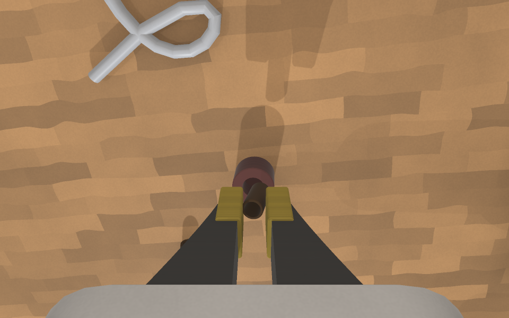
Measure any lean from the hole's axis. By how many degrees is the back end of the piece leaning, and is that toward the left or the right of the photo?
9°, toward the left.

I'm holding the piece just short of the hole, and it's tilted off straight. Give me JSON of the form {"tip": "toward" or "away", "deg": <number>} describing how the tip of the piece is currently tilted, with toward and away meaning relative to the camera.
{"tip": "away", "deg": 5}

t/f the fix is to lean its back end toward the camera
false

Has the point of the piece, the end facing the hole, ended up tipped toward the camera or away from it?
Away from it

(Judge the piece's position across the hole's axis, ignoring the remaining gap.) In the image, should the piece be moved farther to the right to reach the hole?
No

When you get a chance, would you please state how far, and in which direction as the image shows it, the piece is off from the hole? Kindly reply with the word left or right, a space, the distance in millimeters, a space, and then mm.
right 3.5 mm

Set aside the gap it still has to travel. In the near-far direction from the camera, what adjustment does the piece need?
Move it farther from the camera.

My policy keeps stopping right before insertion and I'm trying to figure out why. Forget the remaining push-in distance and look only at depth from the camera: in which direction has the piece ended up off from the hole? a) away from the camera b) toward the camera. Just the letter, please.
b

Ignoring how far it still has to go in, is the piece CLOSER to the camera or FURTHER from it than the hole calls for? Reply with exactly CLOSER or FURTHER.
CLOSER
